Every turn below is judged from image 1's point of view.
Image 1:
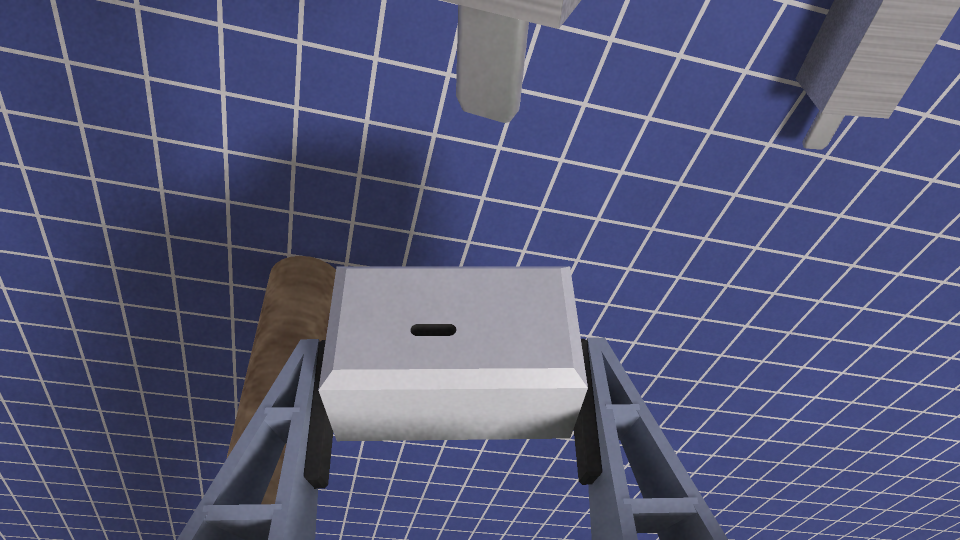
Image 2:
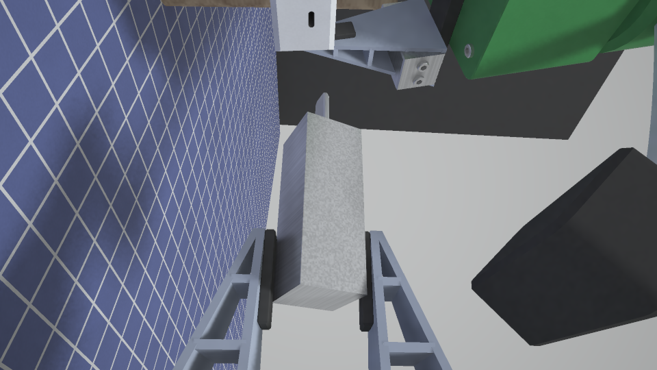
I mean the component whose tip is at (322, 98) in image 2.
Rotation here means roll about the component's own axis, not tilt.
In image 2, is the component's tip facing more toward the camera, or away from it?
Away

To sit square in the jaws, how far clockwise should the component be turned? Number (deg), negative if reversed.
-25
